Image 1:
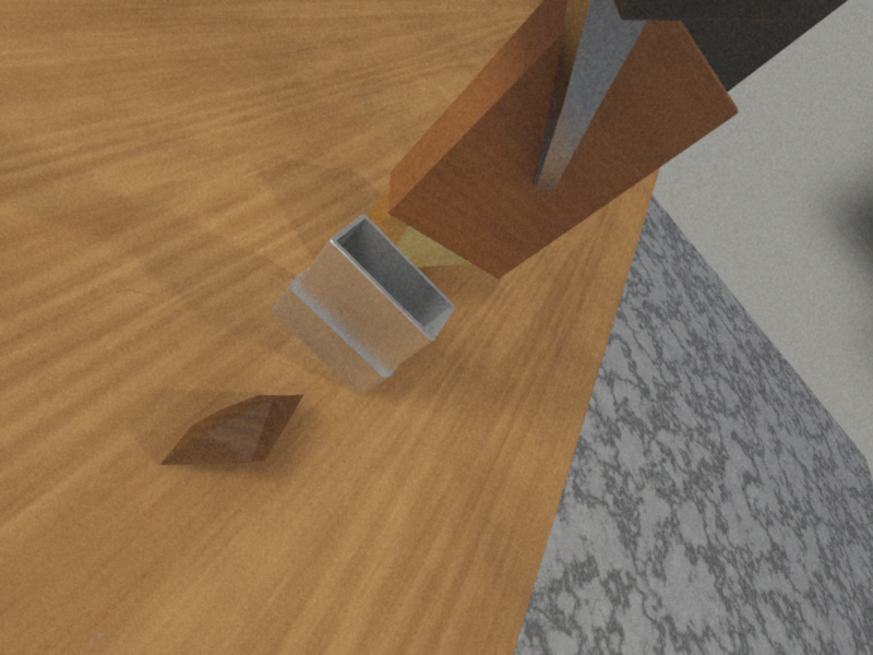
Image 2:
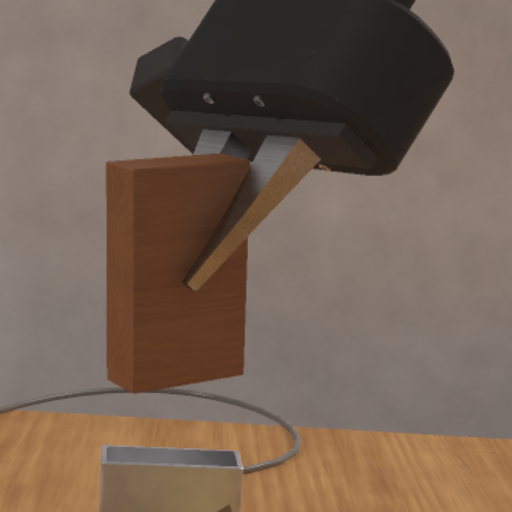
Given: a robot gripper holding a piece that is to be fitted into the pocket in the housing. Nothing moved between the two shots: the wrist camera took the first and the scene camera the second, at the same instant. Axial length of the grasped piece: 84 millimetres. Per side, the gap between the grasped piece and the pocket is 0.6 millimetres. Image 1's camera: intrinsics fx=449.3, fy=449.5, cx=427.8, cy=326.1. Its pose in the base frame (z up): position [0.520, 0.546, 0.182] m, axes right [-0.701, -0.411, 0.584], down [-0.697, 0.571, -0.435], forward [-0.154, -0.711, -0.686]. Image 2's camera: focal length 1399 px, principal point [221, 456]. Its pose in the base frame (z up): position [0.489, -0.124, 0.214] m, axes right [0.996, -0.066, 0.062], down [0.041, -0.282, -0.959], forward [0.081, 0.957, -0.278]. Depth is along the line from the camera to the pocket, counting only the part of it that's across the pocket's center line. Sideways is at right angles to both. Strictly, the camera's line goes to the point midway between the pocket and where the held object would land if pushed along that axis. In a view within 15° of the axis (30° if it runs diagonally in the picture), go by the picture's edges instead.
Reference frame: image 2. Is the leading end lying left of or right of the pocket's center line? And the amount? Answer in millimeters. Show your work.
Leading end at [175, 377], pocket at [171, 456]
Gap along the axis ≈ 32.0 mm
Pushed straight in, it lands at [171, 456]
Its miss has a component of 0.0 px right
Scale that way ≈ 2.52 px/mm
Offset = 0.0 / 2.52 = 0.0 mm
=> 0.0 mm
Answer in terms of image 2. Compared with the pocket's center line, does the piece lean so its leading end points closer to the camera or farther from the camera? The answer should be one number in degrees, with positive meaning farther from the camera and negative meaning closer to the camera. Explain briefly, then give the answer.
If it were straight, the piece would be seen about 77° from end-on
It's seen about 73° from end-on
Its rear end leans 77 - 73 = 4° closer to the camera, so its leading end points farther from the camera
=> 4
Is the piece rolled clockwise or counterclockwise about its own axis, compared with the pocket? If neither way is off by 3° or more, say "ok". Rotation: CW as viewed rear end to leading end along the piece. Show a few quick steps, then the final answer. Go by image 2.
Across its leading end, its midline runs from [121, 387] to [228, 369]
Matched to the pocket, that would run from [112, 377] to [238, 378]
So it's rolled about 30° counterclockwise
=> counterclockwise
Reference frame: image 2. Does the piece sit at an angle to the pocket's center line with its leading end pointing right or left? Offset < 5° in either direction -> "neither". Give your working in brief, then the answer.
Leading end at [175, 377]
50 mm back along its center line: [177, 251]
If it were straight, that would be at [182, 250]
The difference has a component of 5.1 px left
At about 2.63 px/mm, that's 5.1 / 2.63 = 1.9 mm
Its rear end leans asin(1.9 / 50) = 2° that way, so its leading end points right
=> neither
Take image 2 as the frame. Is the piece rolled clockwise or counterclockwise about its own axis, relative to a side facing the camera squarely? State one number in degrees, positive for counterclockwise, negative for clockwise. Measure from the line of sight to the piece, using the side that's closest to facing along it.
32
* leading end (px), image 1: [446, 229]
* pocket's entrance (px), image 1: [397, 275]
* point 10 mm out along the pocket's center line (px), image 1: [411, 262]
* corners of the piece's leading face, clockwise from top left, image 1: [390, 175], [491, 241], [496, 278], [388, 213]
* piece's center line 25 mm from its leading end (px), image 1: [498, 183]
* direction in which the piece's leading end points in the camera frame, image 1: [-0.64, 0.45, 0.62]
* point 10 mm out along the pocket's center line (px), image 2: [172, 432]
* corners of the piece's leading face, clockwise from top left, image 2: [108, 380], [215, 362], [241, 375], [133, 394]
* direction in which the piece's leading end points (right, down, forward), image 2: [-0.02, 0.94, 0.35]
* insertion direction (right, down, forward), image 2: [-0.06, 0.96, 0.28]
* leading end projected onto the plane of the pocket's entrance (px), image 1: [397, 275]
